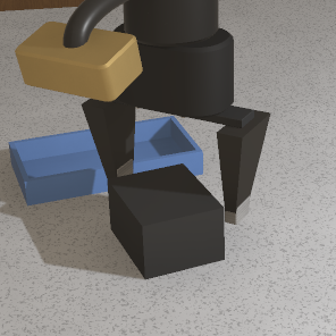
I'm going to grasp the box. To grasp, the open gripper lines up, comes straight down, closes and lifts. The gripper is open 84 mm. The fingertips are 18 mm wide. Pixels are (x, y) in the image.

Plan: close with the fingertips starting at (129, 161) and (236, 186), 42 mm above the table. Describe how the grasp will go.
The fingers miss it, and close on air.
